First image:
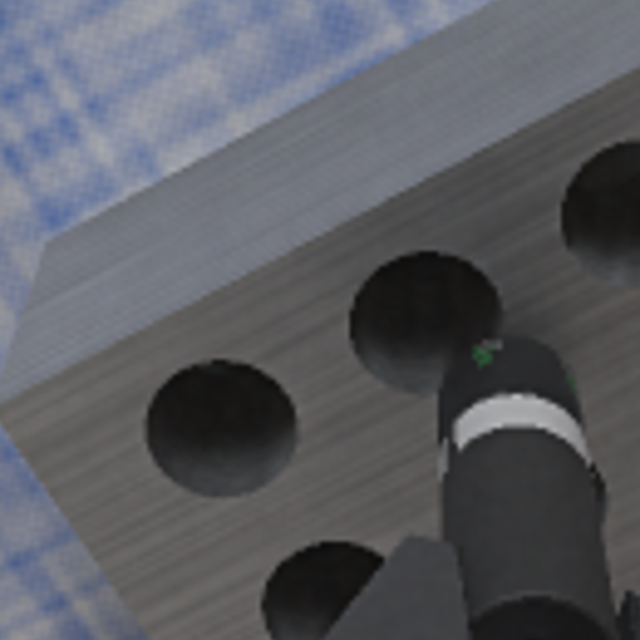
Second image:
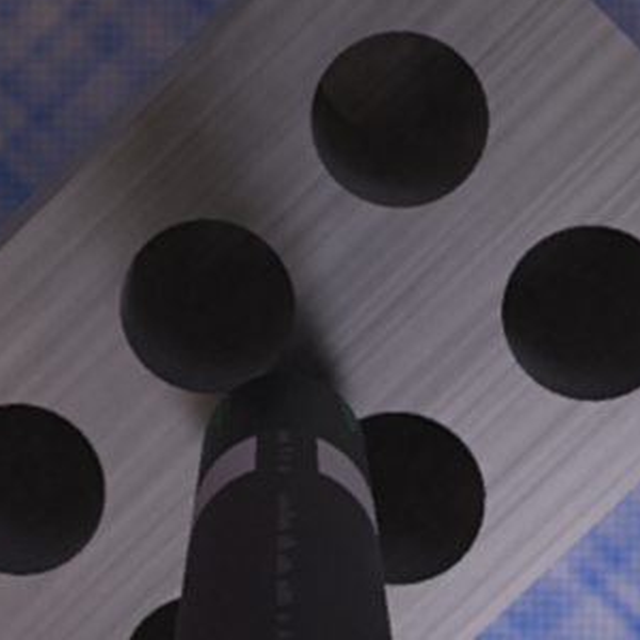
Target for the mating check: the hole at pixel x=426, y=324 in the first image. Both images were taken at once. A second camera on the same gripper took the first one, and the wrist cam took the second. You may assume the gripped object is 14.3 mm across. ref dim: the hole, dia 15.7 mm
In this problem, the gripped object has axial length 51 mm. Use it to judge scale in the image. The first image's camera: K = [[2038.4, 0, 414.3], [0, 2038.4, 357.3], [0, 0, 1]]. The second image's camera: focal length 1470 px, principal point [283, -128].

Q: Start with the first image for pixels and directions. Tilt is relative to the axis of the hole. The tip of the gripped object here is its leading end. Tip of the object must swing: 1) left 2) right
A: 1

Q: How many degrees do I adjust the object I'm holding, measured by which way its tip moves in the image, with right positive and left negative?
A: -3.1°

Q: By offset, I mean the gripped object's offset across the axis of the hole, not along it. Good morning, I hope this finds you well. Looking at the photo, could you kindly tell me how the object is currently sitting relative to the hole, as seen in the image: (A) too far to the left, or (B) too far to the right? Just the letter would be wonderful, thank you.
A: B

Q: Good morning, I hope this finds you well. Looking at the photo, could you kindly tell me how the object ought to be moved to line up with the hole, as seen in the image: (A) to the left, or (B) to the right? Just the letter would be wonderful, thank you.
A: A

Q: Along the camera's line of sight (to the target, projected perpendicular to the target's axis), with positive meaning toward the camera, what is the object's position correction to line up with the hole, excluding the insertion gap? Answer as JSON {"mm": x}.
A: {"mm": 8.8}

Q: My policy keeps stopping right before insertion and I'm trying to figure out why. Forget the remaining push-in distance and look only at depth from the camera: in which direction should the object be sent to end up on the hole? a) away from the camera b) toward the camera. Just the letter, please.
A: b

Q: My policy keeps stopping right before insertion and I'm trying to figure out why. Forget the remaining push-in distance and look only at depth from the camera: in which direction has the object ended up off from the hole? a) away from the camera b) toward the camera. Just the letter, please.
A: a
